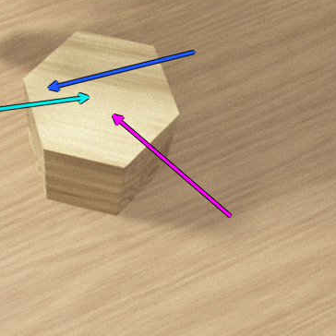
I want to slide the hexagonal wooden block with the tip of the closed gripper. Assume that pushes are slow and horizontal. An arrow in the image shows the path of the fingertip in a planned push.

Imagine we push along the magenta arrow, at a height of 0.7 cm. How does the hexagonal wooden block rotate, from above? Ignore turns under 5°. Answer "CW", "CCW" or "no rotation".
CCW
